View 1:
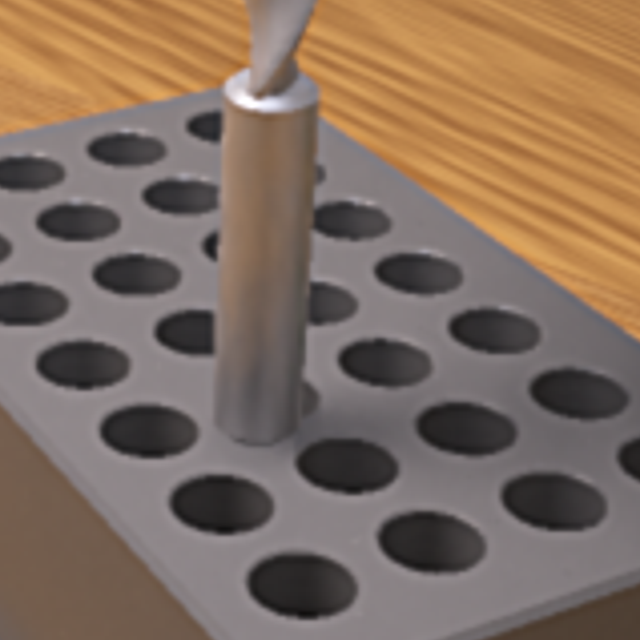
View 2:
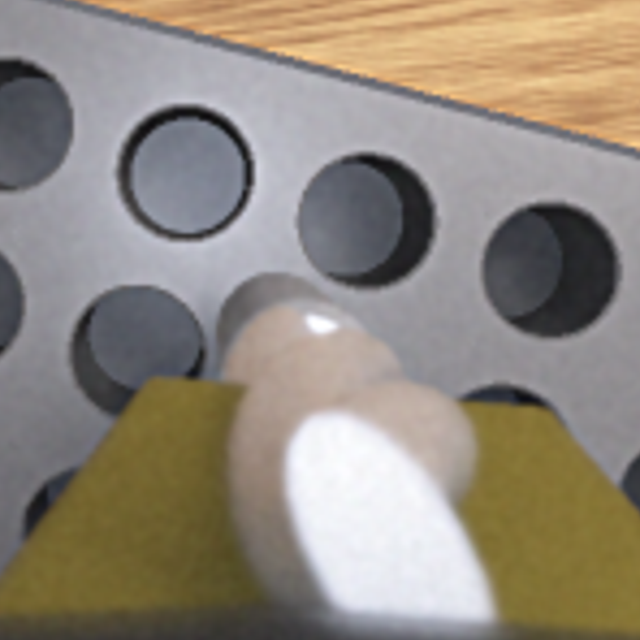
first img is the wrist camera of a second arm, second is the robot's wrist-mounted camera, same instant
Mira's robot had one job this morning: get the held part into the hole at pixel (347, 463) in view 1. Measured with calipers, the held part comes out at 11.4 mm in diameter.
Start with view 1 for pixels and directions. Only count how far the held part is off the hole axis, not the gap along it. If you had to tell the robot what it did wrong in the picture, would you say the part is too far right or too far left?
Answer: I'd say it's too far left.
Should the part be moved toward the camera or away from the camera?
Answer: toward the camera
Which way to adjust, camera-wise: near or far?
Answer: Near.
